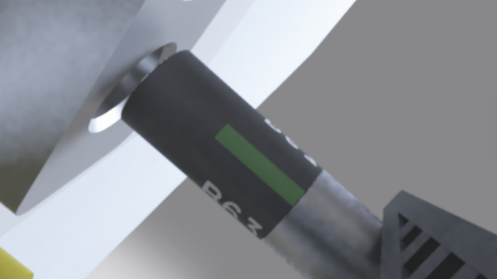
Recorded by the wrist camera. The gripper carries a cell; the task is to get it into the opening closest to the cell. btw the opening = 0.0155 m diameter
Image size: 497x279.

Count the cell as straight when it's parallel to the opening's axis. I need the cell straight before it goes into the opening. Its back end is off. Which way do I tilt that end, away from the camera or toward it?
Away from the camera.

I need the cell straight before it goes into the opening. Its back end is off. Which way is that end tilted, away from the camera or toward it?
Toward the camera.

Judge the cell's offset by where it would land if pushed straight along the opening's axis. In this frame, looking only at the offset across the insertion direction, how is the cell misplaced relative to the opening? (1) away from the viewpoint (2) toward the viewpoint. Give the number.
2

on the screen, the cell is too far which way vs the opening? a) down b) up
b
